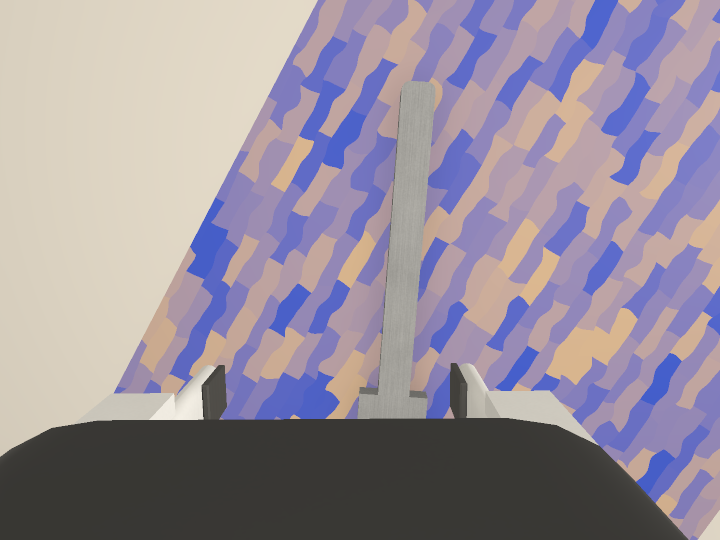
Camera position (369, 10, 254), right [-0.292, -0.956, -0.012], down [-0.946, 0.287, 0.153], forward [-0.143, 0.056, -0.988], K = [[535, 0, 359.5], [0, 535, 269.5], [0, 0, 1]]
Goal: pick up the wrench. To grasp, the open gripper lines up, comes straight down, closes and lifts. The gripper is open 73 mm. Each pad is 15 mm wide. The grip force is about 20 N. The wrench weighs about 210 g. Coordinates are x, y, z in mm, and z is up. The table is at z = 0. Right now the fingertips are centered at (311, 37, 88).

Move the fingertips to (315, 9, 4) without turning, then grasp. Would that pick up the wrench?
Yes.

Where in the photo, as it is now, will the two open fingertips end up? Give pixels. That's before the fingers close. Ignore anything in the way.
(324, 297) and (477, 296)

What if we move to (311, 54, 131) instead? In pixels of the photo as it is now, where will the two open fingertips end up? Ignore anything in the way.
(118, 467) and (411, 466)

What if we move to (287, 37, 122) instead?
(222, 514) and (493, 513)

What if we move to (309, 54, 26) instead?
(228, 350) and (393, 348)

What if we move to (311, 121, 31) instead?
(80, 391) and (245, 389)
